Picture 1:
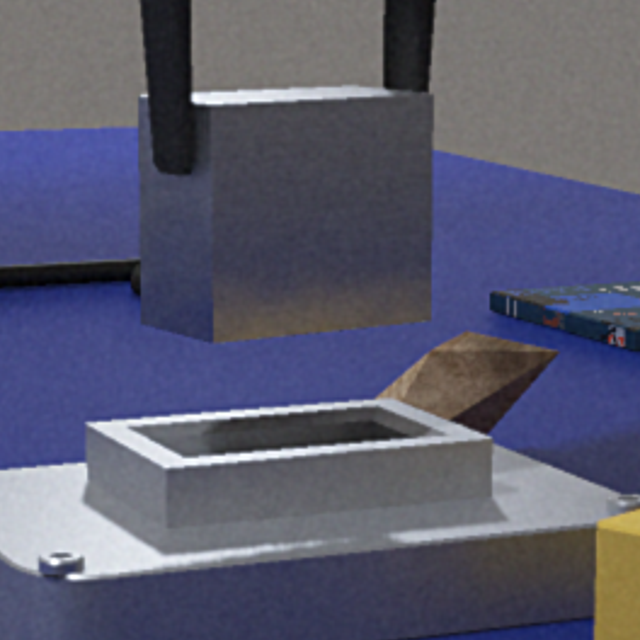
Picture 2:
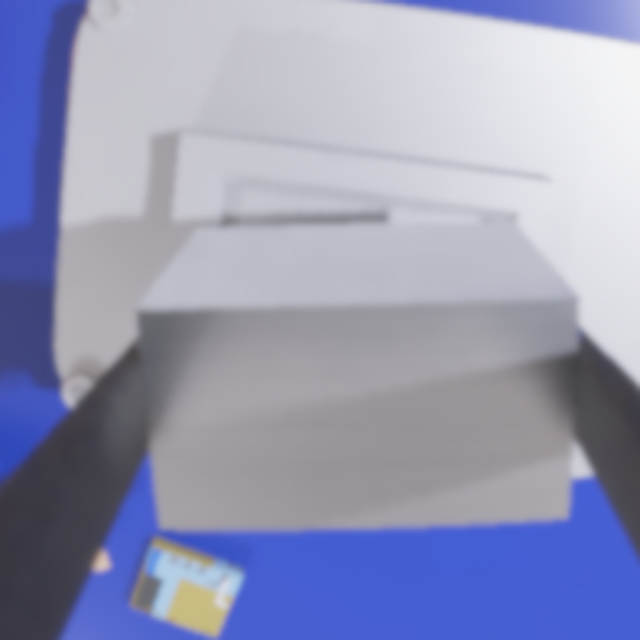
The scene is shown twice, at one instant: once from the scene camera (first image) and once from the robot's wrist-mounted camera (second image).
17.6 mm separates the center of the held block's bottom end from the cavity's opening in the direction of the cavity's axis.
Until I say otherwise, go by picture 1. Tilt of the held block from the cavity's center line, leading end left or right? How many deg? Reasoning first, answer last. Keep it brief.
Leading end at [286, 322]
30 mm back along its center line: [285, 131]
If it were straight, that would be at [285, 131]
The difference has a component of 0.0 px right
At about 6.45 px/mm, that's 0.0 / 6.45 = 0.0 mm
Its rear end leans asin(0.0 / 30) = 0° that way
Final answer: 0 degrees
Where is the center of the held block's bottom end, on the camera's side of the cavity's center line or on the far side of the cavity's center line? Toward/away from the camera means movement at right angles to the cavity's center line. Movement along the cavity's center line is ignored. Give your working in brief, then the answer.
Picture 1: leading end at [286, 322], cavity at [285, 430]
Picture 2: leading end at [358, 310], cavity at [353, 284]
Let g be the gap along the axis, d the offset away from picture 1's camera, and s the offset to the right in picture 1
s ≈ 0.1 mm
In picture 1 it looks 17.0 mm out along the axis: 0.98 g + 0.2 d = 17.0
In picture 2 it looks 3.4 mm out along the axis: 0.26 g + 0.83 d - 0.5 s = 3.4
Solving: g = 17.6 mm, d = -1.4 mm
Final answer: camera's side
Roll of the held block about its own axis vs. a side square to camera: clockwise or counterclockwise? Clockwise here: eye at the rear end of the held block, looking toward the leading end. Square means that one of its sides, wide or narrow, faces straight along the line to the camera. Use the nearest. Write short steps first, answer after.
Across its leading end, its midline runs from [176, 333] to [390, 312]
Square to the camera, that would run from [159, 323] to [413, 322]
So it's rolled about 32° counterclockwise
Final answer: counterclockwise
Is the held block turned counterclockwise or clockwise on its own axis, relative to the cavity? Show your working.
Across its leading end, its midline runs from [176, 333] to [390, 312]
Matched to the cavity, that would run from [167, 331] to [400, 314]
So it's rolled about 9° counterclockwise
Final answer: counterclockwise
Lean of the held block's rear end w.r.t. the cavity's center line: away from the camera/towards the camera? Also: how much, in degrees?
0 degrees
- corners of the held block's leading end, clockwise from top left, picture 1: [140, 324], [352, 303], [431, 321], [213, 343]
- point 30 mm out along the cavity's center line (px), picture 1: [285, 243]
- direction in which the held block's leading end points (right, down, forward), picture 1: [0.01, 0.98, 0.21]
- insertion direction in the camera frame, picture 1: [0.01, 0.98, 0.21]
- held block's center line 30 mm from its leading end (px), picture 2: [360, 399]
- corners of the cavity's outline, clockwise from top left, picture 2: [222, 186], [504, 223], [477, 375], [207, 342]
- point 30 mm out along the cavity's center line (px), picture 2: [354, 351]
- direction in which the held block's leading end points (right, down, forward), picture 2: [-0.01, -0.22, 0.98]
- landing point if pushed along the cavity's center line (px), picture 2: [357, 276]
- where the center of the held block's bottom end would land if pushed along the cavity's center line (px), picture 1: [286, 432]
